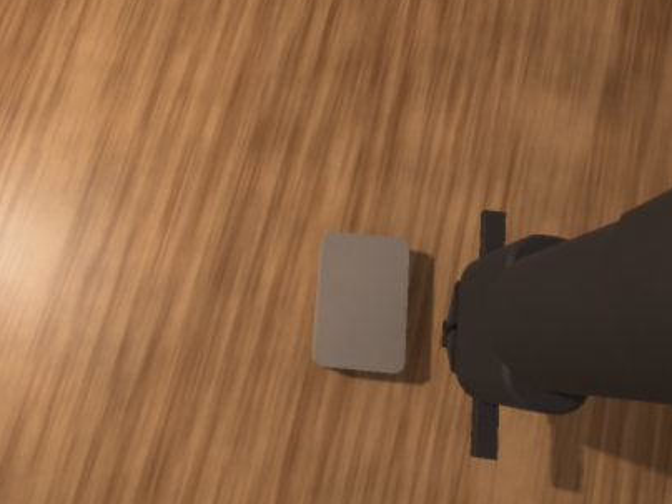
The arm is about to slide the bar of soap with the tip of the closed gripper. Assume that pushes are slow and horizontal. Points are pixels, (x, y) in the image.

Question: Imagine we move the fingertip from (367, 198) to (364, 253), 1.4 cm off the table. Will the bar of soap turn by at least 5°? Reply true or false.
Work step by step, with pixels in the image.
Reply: In the image, it goes mostly down.
The center of mass is at (359, 302).
The push's line passes through the center of mass.
Pushing down, through the center of mass, slides it with almost no turn.
Answer: false
